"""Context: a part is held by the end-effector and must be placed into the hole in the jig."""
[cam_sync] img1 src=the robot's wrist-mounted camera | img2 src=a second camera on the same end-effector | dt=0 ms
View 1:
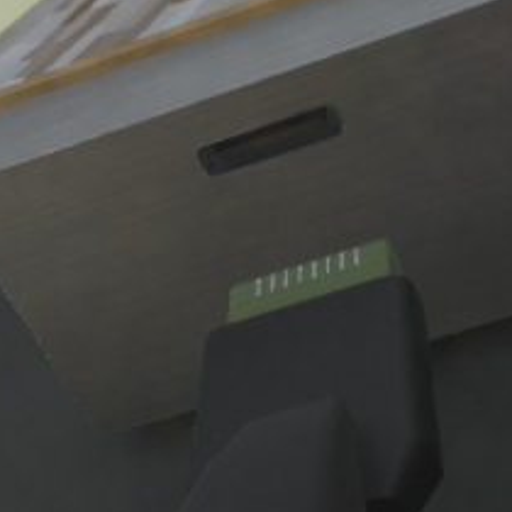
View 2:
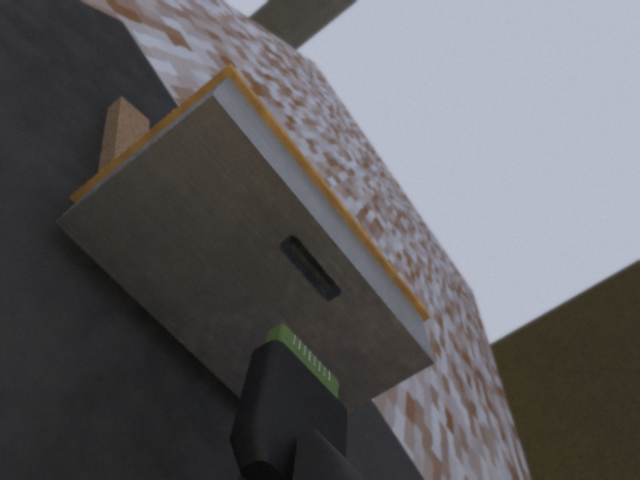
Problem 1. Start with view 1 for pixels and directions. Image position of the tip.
(314, 274)

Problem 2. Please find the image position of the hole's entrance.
(269, 141)

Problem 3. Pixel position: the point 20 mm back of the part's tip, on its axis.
(313, 378)

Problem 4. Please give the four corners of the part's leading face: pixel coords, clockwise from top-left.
(228, 286), (388, 235), (401, 263), (243, 312)

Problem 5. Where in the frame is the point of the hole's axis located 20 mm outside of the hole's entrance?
(258, 204)

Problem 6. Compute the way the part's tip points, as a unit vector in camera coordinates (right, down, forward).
[-0.04, -0.51, 0.86]

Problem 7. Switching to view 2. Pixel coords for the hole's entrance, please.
(311, 269)

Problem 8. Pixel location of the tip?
(304, 357)

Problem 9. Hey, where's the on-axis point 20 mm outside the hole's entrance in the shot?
(310, 302)

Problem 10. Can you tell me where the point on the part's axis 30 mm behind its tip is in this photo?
(292, 444)

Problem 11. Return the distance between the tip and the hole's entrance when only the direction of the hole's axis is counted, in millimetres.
32.1 mm

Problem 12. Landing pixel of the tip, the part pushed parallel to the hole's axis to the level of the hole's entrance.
(306, 296)

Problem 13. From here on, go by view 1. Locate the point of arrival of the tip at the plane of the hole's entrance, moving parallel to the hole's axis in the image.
(322, 162)

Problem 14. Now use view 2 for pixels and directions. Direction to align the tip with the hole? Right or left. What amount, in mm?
right, 1.3 mm

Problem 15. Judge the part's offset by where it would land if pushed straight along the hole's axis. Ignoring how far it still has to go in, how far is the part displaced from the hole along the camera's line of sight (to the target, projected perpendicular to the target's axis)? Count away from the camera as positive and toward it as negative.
+10.3 mm

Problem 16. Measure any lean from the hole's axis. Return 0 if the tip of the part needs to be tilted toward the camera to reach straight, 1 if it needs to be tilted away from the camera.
1

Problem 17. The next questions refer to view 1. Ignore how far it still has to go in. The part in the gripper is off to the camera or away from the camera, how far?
Away from the camera, 3.2 mm.

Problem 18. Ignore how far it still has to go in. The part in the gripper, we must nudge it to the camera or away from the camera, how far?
To the camera, 3.2 mm.
